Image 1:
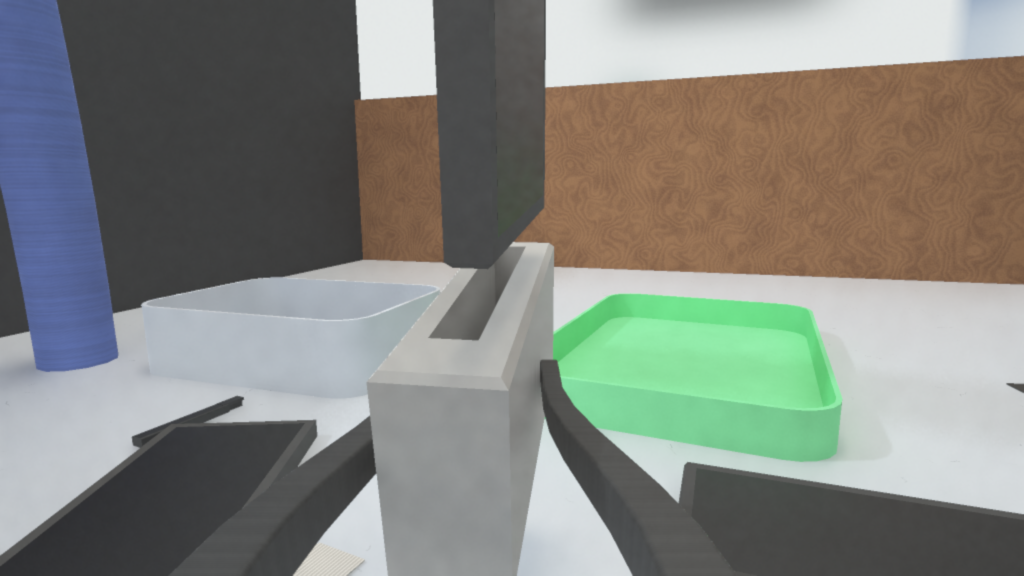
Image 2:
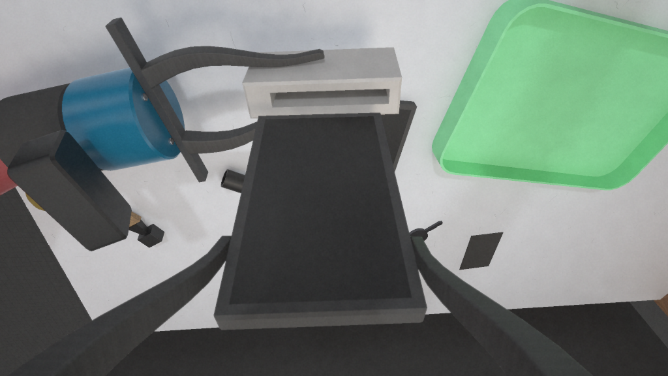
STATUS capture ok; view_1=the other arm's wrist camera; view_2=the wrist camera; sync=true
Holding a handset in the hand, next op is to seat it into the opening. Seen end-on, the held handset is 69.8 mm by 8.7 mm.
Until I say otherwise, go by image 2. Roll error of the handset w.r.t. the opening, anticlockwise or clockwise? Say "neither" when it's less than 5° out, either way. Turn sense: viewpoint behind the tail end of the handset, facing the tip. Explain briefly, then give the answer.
Across its tip, its midline runs from x=261, y=121 to x=377, y=118
Matched to the opening, that would run from x=262, y=122 to x=377, y=116
So it's rolled about 2° clockwise
Answer: neither

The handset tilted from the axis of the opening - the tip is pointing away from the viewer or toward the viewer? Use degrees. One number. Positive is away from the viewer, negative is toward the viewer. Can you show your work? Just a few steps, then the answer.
If it were straight, the handset would be seen about 32° from end-on
It's seen about 32° from end-on
Its tail end leans 32 - 32 = 0°
Answer: 0

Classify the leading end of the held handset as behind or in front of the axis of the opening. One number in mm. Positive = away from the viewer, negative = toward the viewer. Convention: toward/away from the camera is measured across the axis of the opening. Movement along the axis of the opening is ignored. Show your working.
Image 2: tip at x=319, y=119, opening at x=329, y=98
Image 1: tip at x=506, y=233, opening at x=488, y=281
Let g be the gap along the axis, d the offset away from image 2's camera, and s the offset to the right in image 2
s ≈ -5.1 mm
In image 2 it looks 12.3 mm out along the axis: 0.48 g + 0.88 d + 0.02 s = 12.3
In image 1 it looks 11.1 mm out along the axis: 0.95 g - 0.1 d + 0.29 s = 11.1
Solving: g = 13.9 mm, d = 6.5 mm
Answer: 6.5

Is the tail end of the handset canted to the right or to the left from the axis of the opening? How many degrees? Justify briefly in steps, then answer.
Tip at x=319, y=119
50 mm back along its center line: x=320, y=175
If it were straight, that would be at x=315, y=175
The difference has a component of 4.7 px to the right
At about 2.08 px/mm, that's 4.7 / 2.08 = 2.3 mm
Its tail end leans asin(2.3 / 50) = 3° that way, so its tip points to the left
Answer: 3° right

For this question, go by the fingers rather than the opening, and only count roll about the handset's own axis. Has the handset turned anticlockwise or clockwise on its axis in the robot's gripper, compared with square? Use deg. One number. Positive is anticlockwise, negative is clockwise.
0
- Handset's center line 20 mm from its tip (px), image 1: x=505, y=143
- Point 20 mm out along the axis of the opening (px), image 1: x=485, y=202
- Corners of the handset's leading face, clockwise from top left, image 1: x=452, y=267, x=517, y=211, x=539, y=212, x=488, y=269
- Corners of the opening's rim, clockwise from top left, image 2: x=269, y=92, x=389, y=88, x=388, y=103, x=272, y=107
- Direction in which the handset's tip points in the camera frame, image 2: [-0.03, -0.68, 0.74]
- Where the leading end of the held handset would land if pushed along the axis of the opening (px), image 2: x=320, y=107
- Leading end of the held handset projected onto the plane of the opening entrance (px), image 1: x=507, y=290

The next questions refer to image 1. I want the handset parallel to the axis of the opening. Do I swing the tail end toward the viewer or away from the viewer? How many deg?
3° toward
